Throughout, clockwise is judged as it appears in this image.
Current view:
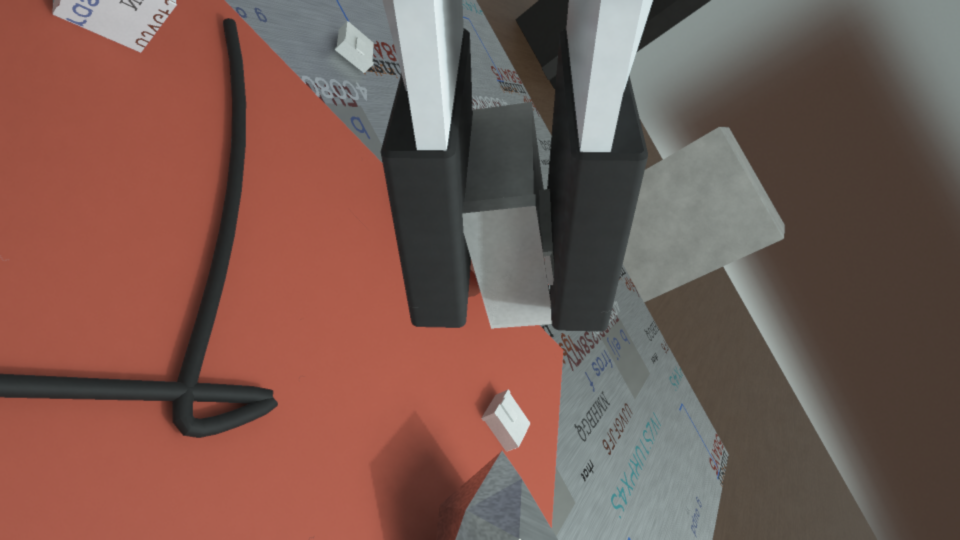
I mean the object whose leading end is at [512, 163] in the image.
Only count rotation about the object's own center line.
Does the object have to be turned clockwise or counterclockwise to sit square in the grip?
Clockwise
